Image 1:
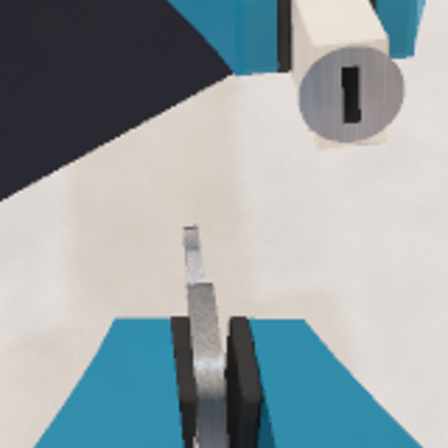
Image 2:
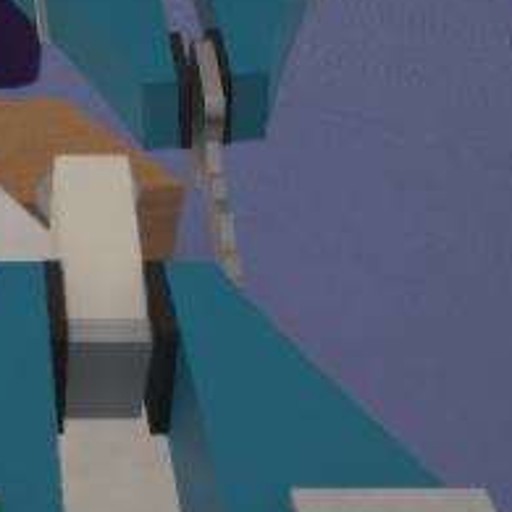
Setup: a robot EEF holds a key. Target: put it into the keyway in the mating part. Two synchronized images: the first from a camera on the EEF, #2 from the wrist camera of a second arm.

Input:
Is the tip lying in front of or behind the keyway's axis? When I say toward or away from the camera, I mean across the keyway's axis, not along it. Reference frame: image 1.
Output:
Behind
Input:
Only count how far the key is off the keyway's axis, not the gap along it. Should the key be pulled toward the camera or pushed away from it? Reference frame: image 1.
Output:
pulled
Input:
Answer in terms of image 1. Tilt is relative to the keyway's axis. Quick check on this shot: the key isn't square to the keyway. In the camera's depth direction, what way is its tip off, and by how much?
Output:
Away from the camera, 2°
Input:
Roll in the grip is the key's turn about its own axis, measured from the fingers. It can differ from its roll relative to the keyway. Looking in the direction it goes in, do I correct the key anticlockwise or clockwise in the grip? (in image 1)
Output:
clockwise
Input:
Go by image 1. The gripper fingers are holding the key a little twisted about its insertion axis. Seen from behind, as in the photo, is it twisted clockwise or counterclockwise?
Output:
Counterclockwise
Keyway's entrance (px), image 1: (351, 95)
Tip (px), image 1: (190, 233)
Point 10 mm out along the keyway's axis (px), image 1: (365, 129)
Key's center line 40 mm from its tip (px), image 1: (209, 410)
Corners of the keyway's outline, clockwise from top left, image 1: (341, 67), (359, 65), (360, 122), (342, 123)
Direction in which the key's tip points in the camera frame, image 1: [0.02, -0.49, 0.87]
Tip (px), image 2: (233, 282)
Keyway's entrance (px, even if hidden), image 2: (87, 195)
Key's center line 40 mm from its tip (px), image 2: (199, 99)
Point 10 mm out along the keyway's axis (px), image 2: (83, 145)
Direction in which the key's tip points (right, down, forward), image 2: [-0.01, 0.71, -0.71]
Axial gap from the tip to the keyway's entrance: 0.000 m
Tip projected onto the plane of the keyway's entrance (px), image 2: (233, 283)
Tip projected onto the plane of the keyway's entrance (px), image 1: (190, 232)
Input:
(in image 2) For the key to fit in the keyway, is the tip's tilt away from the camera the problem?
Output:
Yes
